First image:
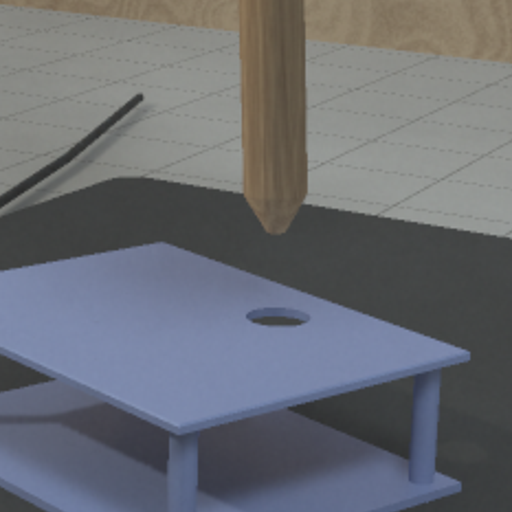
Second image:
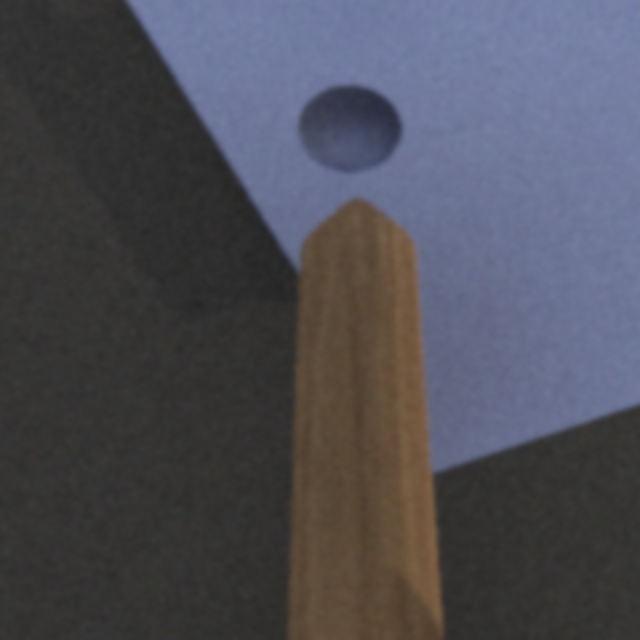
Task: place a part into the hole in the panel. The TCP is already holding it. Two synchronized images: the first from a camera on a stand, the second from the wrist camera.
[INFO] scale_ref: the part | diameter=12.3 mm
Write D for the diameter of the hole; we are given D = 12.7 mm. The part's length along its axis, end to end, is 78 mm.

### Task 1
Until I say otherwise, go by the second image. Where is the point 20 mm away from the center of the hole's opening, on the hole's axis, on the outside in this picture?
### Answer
[346, 230]
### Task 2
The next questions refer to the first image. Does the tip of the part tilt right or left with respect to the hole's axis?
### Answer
right
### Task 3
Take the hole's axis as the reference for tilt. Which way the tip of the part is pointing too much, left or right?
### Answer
It points too much to the right.
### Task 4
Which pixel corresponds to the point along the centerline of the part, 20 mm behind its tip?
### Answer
[274, 128]
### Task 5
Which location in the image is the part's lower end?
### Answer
[276, 232]
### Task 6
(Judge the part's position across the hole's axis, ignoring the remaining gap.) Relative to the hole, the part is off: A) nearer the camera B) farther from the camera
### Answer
A
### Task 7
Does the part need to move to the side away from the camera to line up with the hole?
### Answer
Yes
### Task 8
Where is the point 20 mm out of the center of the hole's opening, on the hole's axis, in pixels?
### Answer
[281, 217]
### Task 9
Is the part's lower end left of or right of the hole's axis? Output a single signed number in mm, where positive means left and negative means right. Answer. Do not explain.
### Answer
0.9
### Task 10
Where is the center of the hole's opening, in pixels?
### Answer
[278, 317]
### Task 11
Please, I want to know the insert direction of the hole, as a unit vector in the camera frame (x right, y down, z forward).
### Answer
[-0.04, 0.94, 0.34]
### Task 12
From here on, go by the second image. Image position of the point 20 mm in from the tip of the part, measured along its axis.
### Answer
[360, 347]
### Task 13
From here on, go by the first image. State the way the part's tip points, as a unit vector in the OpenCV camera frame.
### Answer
[0.02, 0.97, 0.25]
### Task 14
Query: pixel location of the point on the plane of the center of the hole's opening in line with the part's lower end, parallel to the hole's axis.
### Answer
[273, 318]
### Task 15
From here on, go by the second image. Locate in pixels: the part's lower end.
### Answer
[357, 209]
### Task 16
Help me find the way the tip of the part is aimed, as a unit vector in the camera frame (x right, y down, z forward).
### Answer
[-0.03, -0.56, 0.83]
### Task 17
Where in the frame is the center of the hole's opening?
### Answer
[349, 129]
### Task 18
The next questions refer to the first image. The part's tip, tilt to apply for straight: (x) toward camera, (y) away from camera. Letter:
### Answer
y
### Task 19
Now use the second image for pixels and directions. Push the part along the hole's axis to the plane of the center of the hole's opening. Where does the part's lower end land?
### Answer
[359, 124]
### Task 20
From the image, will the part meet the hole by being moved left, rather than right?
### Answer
Yes
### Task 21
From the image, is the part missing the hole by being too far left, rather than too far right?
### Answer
No
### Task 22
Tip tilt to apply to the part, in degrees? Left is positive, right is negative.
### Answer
-2°
